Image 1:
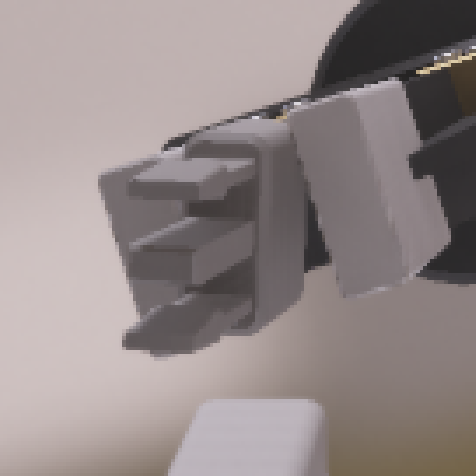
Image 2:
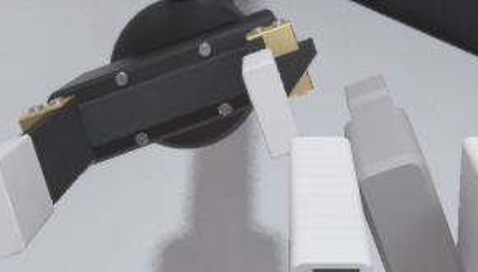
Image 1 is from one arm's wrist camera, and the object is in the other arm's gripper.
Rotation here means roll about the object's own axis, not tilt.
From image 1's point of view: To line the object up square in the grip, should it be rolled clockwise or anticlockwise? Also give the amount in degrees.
anticlockwise, 20°
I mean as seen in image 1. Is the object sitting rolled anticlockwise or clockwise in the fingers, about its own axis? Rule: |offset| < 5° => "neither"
clockwise
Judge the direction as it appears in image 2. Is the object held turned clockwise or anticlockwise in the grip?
anticlockwise
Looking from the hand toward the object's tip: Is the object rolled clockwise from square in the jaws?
no
